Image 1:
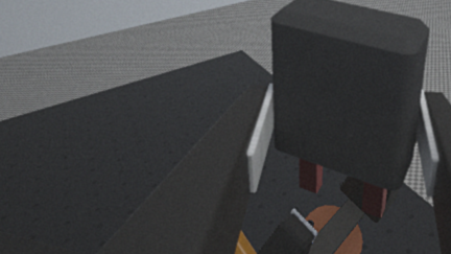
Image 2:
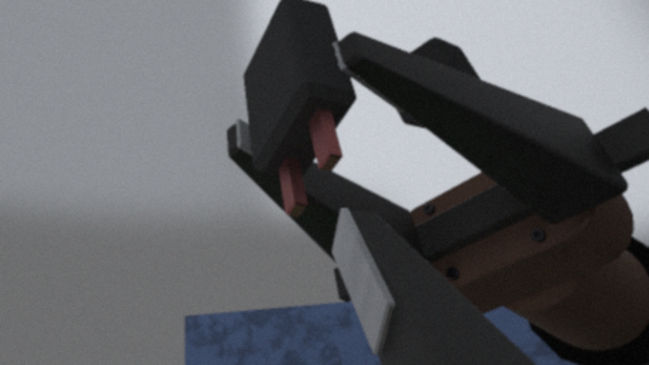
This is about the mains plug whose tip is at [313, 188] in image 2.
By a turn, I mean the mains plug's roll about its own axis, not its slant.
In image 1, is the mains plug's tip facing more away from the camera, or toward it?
Away

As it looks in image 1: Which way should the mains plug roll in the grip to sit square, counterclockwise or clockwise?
Counterclockwise

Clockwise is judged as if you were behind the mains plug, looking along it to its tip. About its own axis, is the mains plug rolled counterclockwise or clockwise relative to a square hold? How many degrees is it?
Clockwise, 22°

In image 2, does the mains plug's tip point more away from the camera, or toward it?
Toward
